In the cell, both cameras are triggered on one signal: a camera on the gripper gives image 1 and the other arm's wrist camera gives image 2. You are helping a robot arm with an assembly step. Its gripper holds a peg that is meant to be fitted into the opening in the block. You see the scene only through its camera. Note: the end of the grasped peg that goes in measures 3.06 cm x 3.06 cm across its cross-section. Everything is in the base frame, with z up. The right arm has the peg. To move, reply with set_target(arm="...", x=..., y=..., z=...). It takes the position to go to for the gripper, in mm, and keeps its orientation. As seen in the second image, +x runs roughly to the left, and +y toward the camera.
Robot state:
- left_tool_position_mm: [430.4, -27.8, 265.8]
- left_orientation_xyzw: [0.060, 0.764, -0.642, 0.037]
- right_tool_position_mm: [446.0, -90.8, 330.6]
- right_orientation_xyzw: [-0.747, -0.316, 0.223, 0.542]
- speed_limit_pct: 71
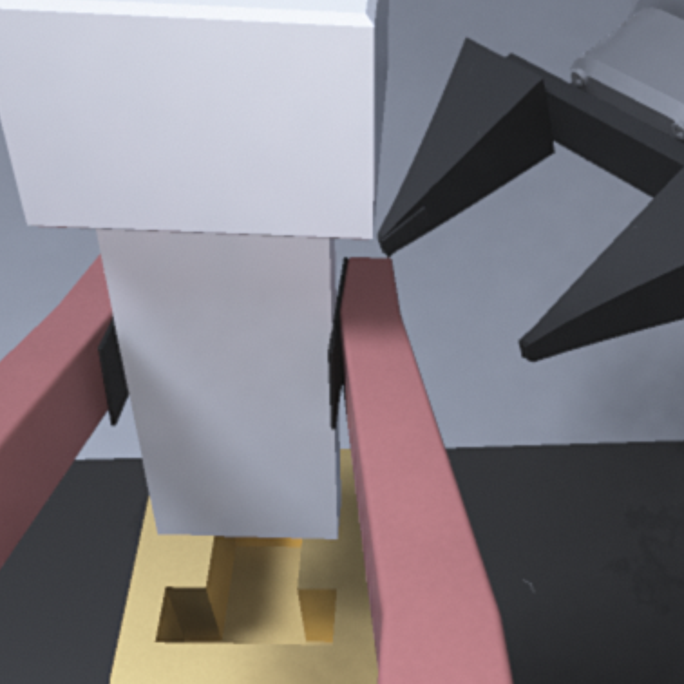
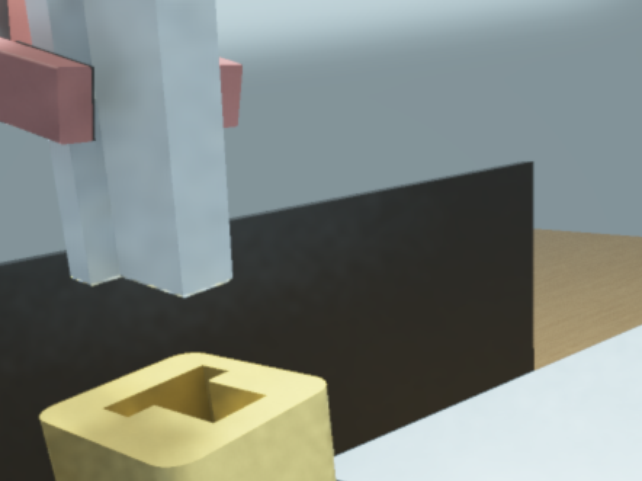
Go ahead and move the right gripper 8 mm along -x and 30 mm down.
set_target(arm="right", x=438.0, y=-90.8, z=300.6)
